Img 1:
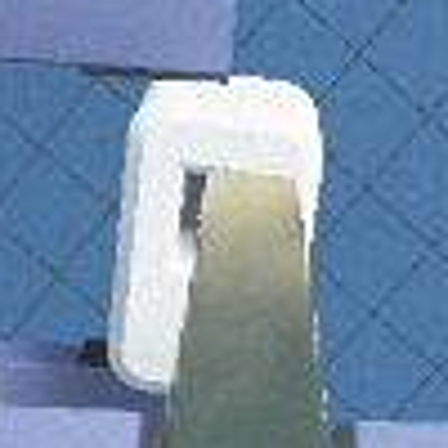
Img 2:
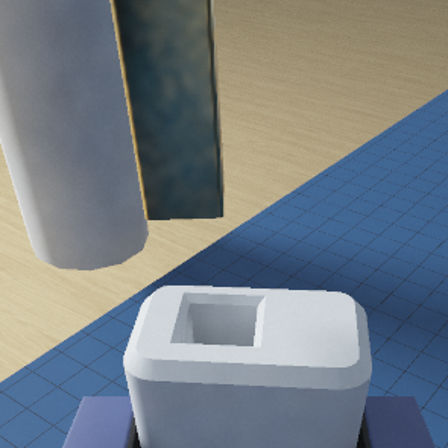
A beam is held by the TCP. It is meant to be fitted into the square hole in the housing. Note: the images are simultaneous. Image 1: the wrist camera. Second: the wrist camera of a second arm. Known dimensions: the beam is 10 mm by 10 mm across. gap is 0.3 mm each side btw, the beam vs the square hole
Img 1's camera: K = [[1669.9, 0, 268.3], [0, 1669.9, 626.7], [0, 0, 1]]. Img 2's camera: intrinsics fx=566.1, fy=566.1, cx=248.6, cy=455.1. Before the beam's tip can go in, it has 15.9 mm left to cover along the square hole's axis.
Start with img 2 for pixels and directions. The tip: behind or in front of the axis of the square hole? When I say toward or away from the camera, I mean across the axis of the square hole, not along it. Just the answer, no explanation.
Behind

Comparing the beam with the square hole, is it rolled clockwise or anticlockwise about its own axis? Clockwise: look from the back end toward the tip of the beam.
Anticlockwise

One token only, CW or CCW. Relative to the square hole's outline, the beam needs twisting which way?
CW

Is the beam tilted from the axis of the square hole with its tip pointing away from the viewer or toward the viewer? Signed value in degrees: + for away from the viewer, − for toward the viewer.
0

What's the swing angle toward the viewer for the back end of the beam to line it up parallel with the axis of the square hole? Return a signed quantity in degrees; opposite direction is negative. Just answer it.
0

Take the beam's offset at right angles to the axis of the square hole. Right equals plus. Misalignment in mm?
-4 mm
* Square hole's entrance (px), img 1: [223, 224]
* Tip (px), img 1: [251, 221]
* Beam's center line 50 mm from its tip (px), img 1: [248, 341]
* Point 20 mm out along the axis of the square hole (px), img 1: [218, 265]
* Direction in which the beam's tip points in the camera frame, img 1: [0.00, -0.42, 0.91]
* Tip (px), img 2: [186, 201]
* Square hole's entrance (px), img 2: [220, 318]
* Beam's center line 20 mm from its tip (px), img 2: [166, 12]
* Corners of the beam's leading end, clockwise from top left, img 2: [152, 187], [224, 184], [223, 218], [144, 220]
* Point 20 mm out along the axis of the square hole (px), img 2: [213, 180]
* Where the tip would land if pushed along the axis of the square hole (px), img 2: [194, 305]
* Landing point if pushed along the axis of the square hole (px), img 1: [253, 192]
